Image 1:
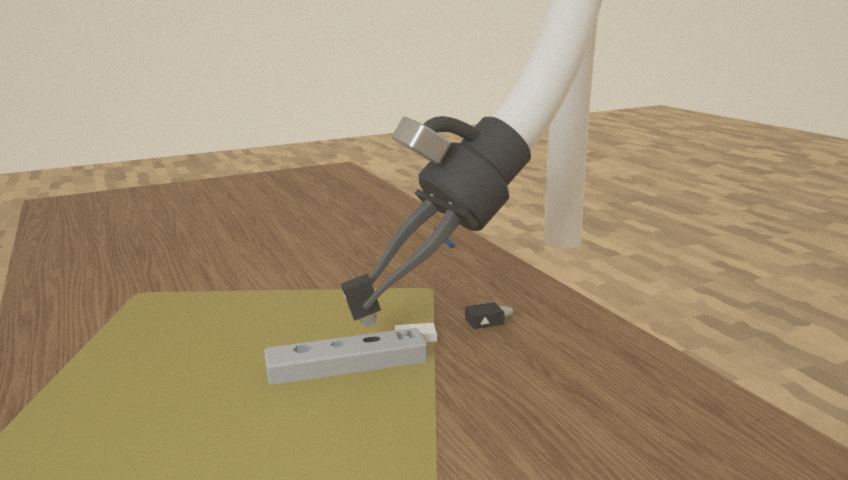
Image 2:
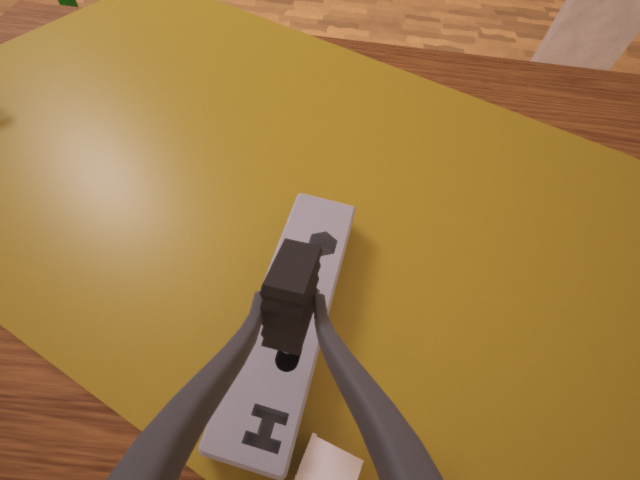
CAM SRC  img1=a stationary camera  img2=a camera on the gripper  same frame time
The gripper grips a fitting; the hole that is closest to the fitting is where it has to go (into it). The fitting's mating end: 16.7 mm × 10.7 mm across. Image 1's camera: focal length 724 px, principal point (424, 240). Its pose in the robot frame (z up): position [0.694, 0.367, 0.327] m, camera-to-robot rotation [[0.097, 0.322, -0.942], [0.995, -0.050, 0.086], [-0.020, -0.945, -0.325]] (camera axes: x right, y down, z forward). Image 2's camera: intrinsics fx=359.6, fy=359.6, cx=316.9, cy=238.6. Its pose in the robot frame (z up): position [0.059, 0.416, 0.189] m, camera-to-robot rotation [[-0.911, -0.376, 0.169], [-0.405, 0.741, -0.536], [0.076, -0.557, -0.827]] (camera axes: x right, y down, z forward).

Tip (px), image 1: (370, 324)
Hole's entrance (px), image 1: (371, 339)
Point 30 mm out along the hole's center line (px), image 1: (370, 310)
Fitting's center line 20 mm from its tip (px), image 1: (364, 306)
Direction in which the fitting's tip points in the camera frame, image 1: [0.27, 0.86, 0.43]
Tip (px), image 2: (289, 342)
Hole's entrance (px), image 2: (288, 353)
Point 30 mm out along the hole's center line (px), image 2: (289, 331)
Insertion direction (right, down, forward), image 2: [-0.08, 0.56, 0.83]
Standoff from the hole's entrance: 15.8 mm
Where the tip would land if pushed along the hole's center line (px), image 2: (288, 353)
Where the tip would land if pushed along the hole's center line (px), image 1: (371, 339)

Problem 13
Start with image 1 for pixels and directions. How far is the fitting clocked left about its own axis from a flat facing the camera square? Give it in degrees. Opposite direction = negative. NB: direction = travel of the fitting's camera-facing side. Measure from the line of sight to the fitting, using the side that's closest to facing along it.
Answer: -1

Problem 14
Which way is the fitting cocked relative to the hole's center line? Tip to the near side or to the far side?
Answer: Far side

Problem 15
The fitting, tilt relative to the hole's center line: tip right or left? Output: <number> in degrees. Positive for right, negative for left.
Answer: 15

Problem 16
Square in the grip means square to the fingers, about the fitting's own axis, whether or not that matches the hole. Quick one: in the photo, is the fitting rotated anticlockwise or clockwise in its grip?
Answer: It's rotated clockwise in its grip.

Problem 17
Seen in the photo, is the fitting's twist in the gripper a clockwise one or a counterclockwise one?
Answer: It's a clockwise twist.

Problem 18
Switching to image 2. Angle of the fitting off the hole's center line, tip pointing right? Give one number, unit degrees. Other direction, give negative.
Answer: -1
